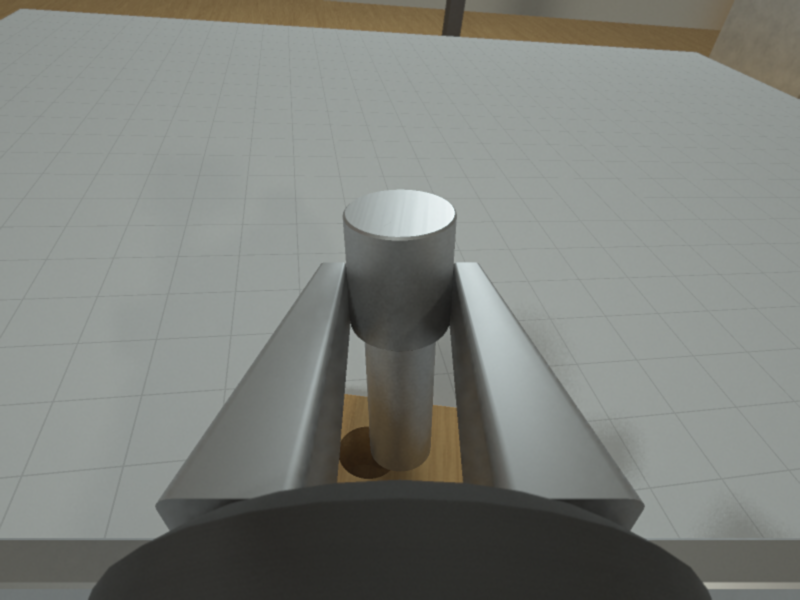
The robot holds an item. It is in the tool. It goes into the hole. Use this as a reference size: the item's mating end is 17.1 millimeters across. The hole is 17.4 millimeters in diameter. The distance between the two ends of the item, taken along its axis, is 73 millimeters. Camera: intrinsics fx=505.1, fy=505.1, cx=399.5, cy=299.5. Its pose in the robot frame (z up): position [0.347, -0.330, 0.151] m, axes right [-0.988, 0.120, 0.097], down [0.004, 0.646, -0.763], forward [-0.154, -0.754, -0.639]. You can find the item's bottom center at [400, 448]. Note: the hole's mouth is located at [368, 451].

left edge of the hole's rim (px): [338, 447]
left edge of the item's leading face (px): [374, 446]
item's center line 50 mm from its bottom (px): [400, 305]
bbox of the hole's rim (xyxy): [337, 426, 397, 479]
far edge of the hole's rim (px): [372, 426]
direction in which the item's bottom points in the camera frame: [0.00, 0.82, 0.57]
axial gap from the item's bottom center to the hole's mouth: 4 mm
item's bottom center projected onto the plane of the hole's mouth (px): [399, 456]
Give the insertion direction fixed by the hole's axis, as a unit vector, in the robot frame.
[0.00, 0.00, -1.00]
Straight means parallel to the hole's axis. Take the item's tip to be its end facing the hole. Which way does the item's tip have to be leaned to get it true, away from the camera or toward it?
Away
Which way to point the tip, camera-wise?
Away from the camera.
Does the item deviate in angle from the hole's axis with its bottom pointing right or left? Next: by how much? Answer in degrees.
right, 6°
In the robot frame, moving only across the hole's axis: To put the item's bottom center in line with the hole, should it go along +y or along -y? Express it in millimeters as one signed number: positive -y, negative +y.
2
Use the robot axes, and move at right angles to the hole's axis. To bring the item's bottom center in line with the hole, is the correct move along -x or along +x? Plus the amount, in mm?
+x, 9 mm
